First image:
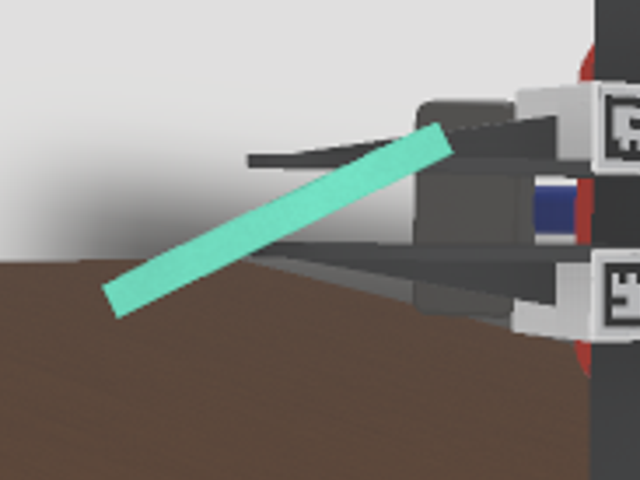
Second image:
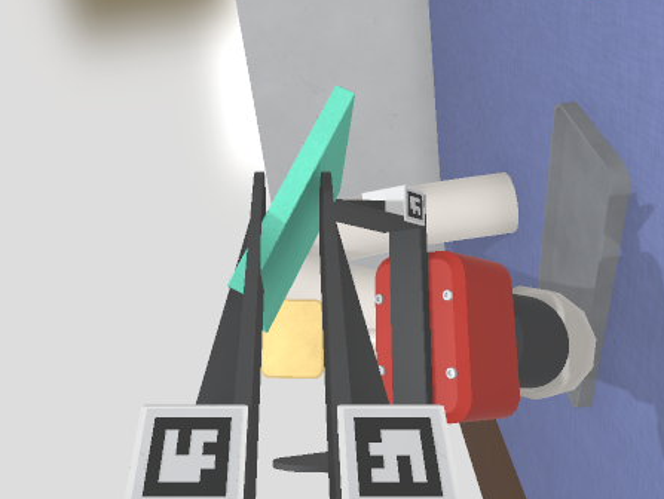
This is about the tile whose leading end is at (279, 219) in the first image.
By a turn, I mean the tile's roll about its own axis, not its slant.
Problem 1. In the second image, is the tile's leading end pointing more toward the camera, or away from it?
Away
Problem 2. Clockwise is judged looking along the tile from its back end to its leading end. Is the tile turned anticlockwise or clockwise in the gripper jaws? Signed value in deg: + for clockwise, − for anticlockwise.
27.1
